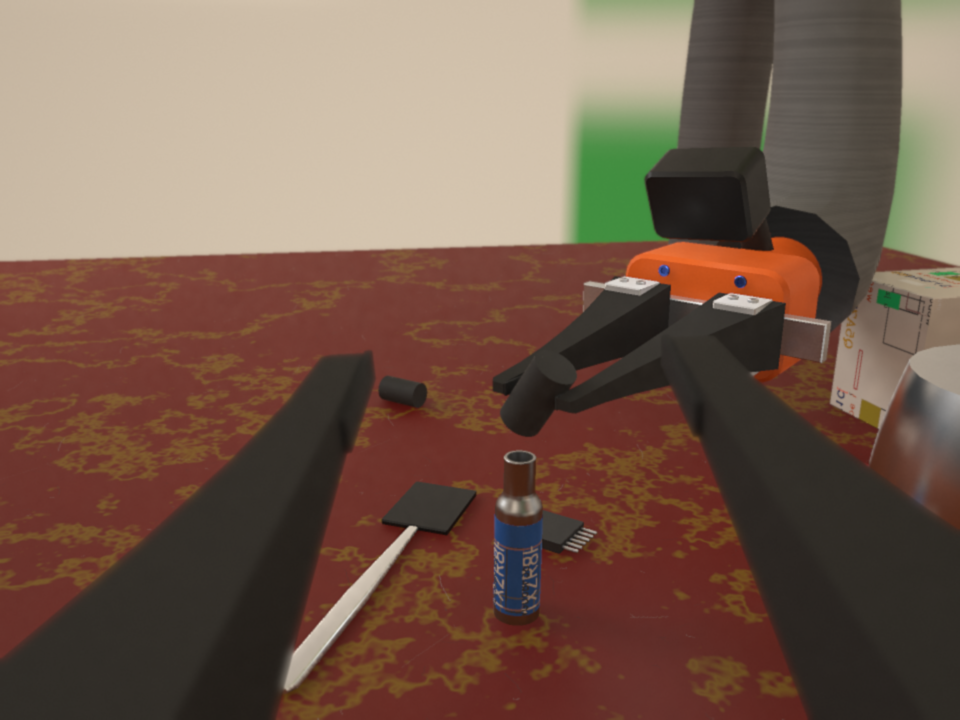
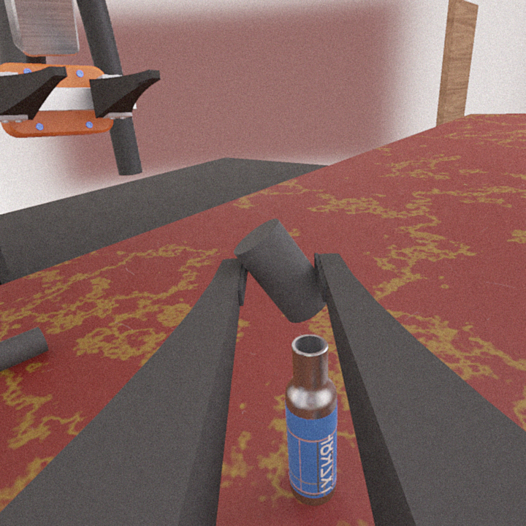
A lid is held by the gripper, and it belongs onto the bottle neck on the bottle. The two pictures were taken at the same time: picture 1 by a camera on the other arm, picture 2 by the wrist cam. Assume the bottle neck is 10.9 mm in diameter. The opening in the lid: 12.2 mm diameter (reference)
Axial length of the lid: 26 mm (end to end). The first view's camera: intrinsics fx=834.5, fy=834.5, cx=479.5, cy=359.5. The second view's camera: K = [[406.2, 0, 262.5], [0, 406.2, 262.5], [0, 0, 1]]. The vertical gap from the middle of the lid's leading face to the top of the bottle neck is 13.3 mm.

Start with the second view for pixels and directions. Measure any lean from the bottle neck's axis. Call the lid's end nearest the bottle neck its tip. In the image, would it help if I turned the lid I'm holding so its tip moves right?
No
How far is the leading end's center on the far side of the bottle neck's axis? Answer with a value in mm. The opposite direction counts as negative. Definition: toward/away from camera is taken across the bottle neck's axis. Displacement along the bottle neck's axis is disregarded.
+0.5
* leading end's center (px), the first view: (519, 420)
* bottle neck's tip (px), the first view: (520, 456)
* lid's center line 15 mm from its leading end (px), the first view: (540, 389)
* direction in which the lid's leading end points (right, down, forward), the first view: [-0.41, 0.70, 0.59]
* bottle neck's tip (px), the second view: (309, 344)
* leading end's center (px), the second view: (309, 304)
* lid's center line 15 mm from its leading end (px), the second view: (278, 265)
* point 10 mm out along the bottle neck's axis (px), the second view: (309, 315)
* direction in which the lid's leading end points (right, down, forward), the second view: [0.59, 0.74, 0.31]
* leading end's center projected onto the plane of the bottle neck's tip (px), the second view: (310, 343)
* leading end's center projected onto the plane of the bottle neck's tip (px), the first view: (518, 457)
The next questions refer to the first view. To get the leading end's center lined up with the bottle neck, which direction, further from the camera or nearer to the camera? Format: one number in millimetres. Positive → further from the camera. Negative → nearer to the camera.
+0.3
